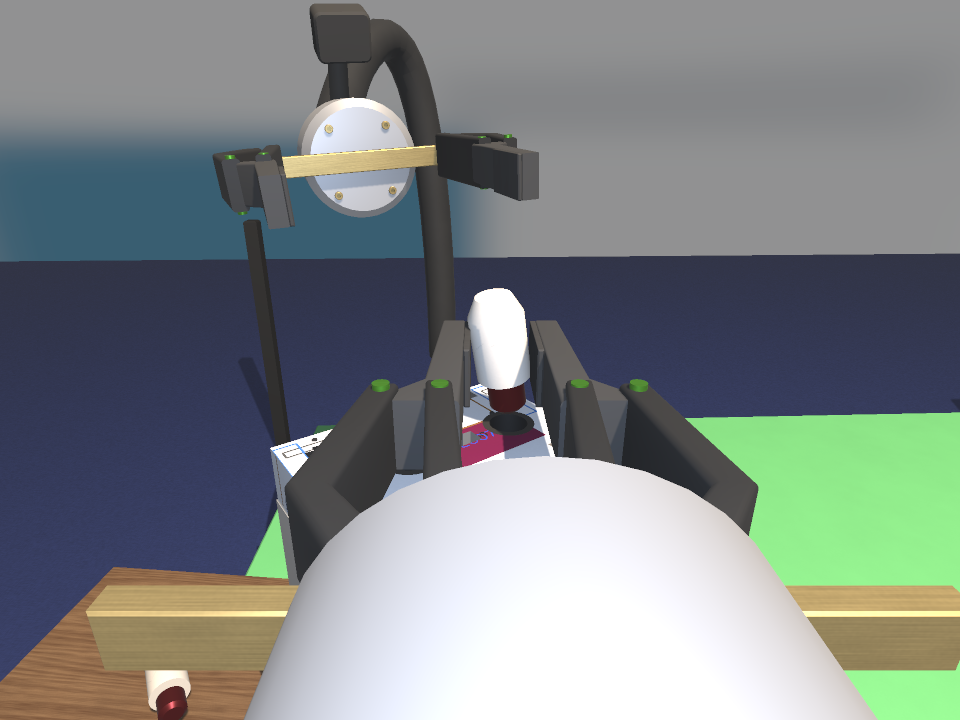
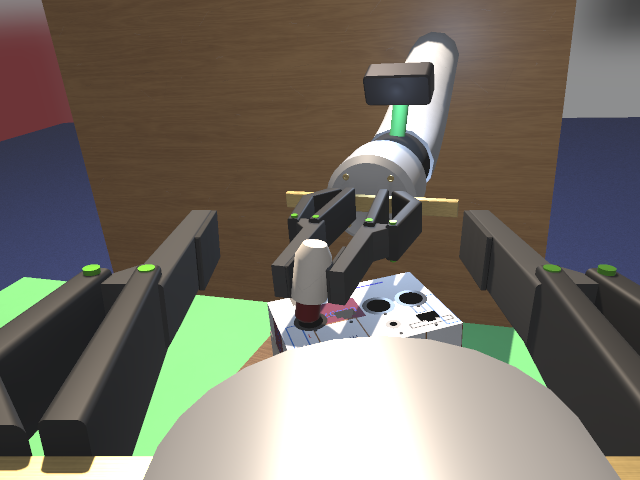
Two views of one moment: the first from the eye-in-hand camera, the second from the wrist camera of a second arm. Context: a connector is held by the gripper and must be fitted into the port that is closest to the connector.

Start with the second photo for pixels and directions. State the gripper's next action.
Tilt the connector's rear end 10.2° left and 3.1° toward the camera, pivoting on its tip. Shift the connector 2.1 mm right and 4.2 mm away from the camera. Then push it straight in.
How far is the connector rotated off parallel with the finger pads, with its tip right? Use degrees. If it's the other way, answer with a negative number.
-8.1
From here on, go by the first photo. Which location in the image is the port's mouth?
[508, 422]
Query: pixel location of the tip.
[508, 406]
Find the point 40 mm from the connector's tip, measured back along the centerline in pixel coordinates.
[495, 310]
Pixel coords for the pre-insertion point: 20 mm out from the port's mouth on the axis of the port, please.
[509, 373]
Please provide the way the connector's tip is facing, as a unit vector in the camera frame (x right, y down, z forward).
[0.14, 0.88, 0.46]
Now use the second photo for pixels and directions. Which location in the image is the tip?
[306, 318]
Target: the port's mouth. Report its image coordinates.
[310, 321]
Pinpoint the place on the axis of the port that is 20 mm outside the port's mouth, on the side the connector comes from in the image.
[307, 291]
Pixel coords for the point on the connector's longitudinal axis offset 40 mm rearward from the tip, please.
[313, 253]
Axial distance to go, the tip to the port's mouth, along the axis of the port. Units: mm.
4.6 mm
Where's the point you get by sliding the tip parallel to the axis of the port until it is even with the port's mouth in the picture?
[307, 325]
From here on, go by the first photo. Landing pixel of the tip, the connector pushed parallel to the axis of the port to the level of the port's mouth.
[508, 417]
